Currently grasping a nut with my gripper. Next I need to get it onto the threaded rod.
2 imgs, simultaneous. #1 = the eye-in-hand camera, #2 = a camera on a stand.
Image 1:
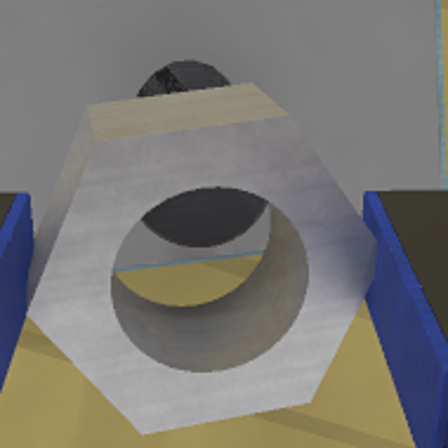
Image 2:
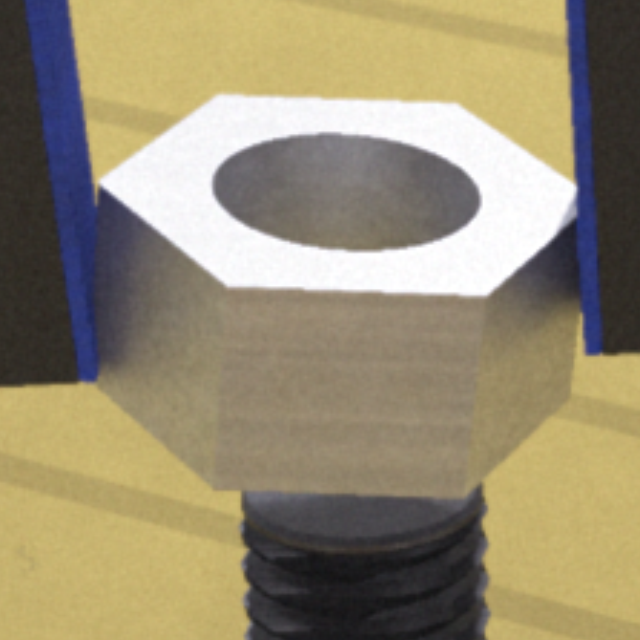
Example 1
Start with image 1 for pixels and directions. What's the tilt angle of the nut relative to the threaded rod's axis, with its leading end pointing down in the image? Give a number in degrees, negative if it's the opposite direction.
-4
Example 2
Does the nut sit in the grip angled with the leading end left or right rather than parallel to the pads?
Left
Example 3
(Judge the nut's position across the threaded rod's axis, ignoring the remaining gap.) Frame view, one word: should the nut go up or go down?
up
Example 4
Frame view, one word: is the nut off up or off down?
down
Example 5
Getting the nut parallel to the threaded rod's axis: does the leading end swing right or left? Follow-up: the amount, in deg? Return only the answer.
7 degrees right
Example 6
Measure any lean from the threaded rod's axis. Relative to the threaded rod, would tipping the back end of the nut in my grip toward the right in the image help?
No
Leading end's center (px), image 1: (187, 227)
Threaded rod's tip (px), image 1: (200, 177)
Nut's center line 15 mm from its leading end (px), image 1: (204, 266)
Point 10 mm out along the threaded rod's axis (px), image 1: (202, 192)
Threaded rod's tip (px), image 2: (361, 486)
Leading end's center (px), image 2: (328, 392)
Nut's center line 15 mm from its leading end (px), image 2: (341, 245)
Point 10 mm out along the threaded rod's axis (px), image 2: (358, 389)
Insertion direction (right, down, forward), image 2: [0.08, 0.86, 0.50]
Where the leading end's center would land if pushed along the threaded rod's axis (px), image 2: (333, 508)
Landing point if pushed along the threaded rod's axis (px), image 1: (184, 206)
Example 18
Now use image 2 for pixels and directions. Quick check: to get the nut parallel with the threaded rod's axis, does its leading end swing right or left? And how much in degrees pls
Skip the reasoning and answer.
6 degrees right
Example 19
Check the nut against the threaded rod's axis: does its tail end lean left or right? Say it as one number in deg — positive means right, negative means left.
6
